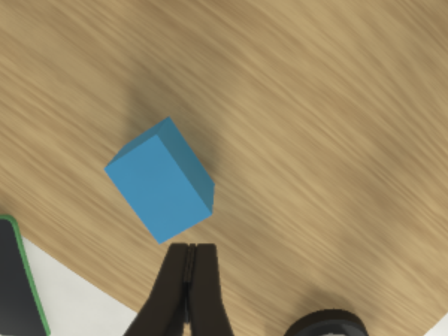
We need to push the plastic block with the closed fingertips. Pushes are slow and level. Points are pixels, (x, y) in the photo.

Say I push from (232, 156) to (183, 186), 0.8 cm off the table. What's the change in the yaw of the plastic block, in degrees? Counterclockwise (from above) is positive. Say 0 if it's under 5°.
-42
